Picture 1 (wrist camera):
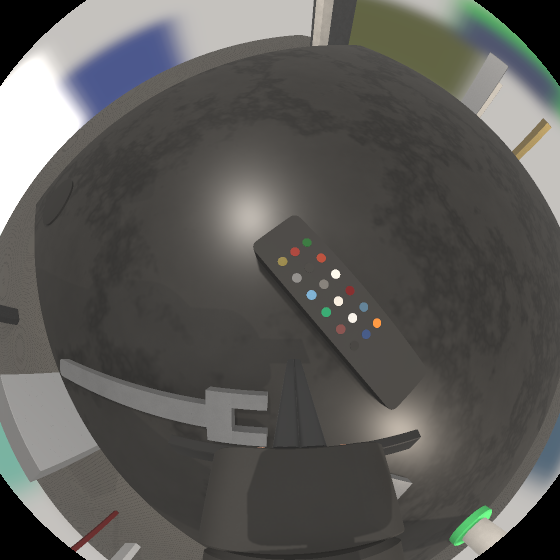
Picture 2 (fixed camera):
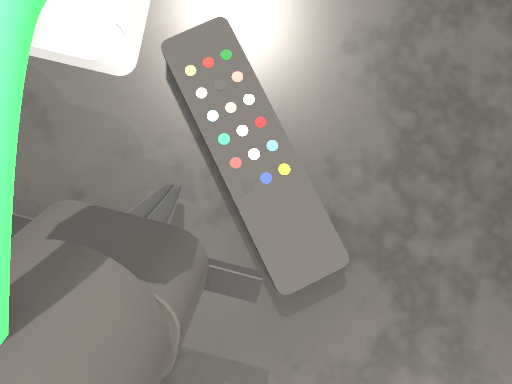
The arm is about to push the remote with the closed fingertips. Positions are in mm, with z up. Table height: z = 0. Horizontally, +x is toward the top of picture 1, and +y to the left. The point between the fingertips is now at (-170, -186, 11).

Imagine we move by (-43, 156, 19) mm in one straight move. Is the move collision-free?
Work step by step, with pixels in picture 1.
Path of the gripper's tip: (293, 361) to (104, 393)
Height above the table: 11 mm to 30 mm
Nothing is in the way.
Answer: Yes.
